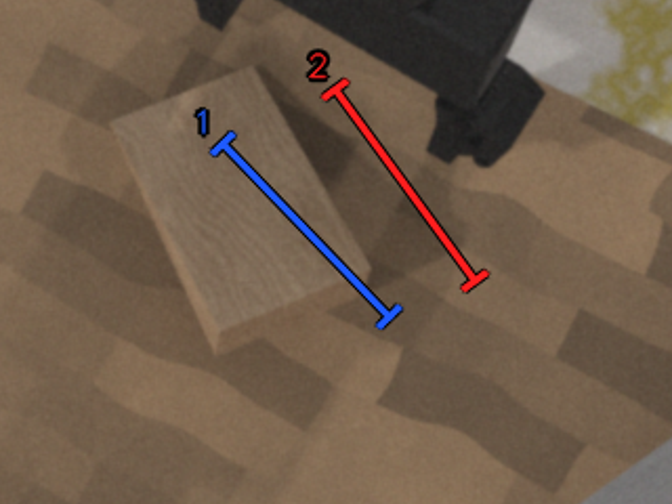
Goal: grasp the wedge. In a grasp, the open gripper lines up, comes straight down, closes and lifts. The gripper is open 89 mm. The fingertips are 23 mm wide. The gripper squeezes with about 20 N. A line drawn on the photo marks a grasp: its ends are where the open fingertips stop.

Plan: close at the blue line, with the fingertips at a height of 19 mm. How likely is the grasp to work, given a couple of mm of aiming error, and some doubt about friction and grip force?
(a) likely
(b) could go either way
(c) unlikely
c
